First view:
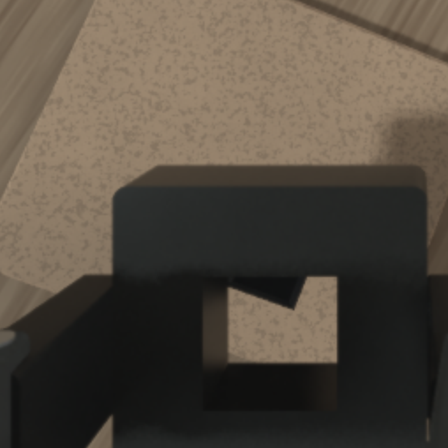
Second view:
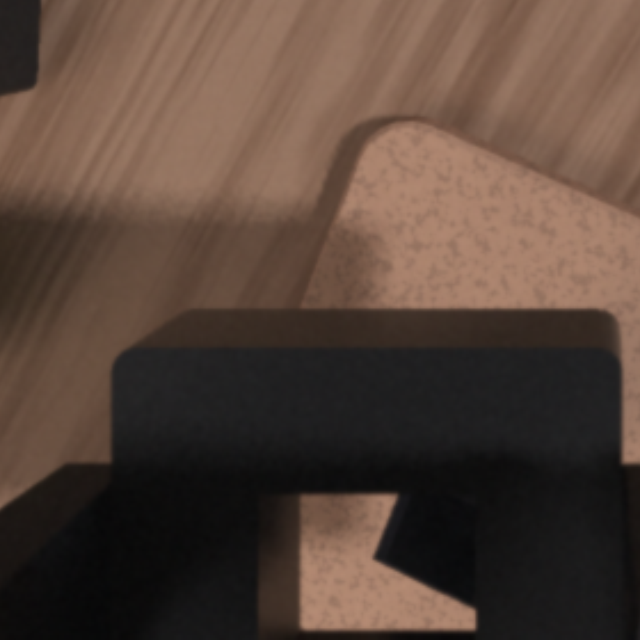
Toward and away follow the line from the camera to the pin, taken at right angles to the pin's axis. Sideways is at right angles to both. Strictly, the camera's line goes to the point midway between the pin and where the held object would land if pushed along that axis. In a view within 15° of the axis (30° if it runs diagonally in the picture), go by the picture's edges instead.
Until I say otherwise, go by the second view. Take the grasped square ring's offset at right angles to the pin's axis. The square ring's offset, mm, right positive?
-5.8 mm
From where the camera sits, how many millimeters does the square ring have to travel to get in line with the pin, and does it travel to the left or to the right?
5.8 mm, to the right
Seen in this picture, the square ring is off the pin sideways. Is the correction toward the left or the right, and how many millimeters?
Toward the right, 5.8 mm
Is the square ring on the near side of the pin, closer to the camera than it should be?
Yes
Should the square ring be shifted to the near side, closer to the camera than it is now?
No
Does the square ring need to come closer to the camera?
No.
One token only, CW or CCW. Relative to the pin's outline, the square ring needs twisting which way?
CW
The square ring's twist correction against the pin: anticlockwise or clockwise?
The twist correction is clockwise.
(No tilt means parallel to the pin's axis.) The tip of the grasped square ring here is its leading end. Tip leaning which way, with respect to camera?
Away from the camera.
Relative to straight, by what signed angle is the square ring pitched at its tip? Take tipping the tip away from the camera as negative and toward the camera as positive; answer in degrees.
-9°
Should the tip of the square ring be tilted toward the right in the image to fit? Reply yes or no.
yes
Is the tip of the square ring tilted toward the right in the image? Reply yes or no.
no
